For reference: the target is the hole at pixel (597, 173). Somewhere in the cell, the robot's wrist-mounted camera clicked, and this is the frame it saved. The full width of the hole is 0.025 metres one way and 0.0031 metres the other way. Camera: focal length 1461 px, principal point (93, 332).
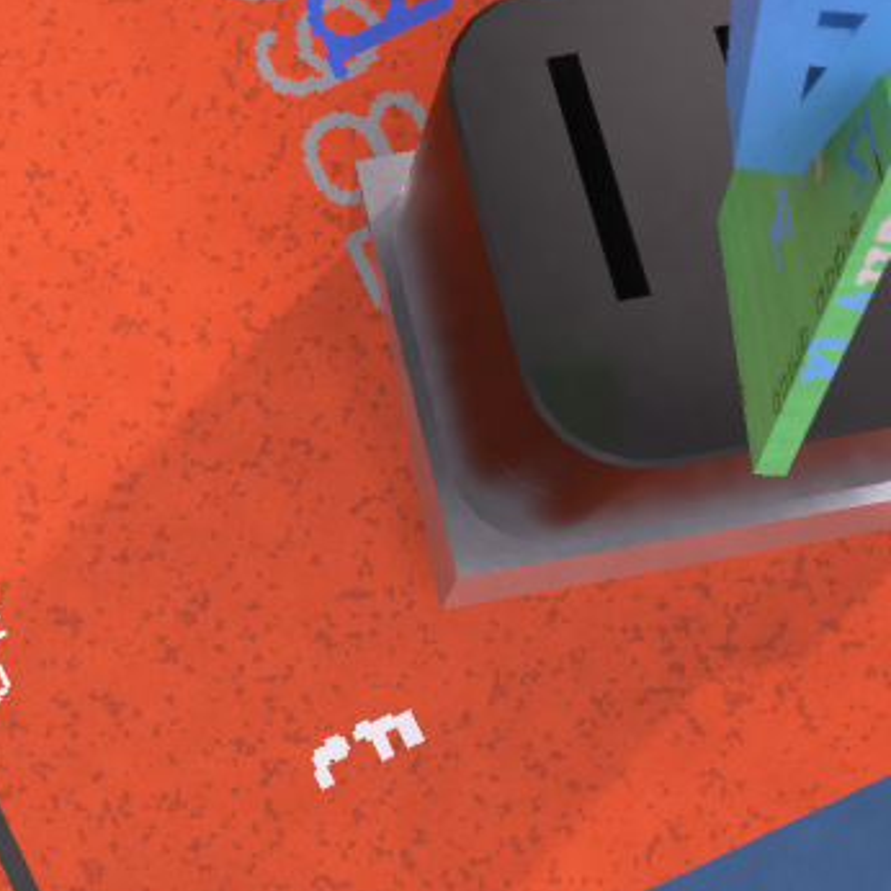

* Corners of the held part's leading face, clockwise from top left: (716, 221), (744, 222), (784, 477), (752, 475)

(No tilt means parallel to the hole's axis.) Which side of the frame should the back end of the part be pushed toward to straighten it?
Right

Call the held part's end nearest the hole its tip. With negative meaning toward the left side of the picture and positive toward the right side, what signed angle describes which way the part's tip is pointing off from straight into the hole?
+3°
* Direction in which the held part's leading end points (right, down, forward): [0.11, 0.62, 0.78]

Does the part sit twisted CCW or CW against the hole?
It sits twisted 17° CW.

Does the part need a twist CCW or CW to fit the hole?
It needs a 17° twist CCW.

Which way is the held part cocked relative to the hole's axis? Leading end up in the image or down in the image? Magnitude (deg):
Down, 21 deg

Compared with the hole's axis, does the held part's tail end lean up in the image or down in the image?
Up
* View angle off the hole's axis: 27 deg
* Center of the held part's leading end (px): (748, 340)
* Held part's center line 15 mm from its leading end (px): (801, 203)
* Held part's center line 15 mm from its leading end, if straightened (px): (831, 273)

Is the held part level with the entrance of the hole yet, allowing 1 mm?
No
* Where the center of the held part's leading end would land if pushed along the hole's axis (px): (664, 409)

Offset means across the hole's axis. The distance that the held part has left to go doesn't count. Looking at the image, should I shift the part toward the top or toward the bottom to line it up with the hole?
Shift it toward the top of the image.

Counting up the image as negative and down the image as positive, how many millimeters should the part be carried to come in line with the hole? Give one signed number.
-23 mm

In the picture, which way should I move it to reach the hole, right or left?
left

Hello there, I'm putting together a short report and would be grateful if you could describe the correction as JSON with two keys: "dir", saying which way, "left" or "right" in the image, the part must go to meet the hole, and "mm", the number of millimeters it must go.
{"dir": "left", "mm": 4}
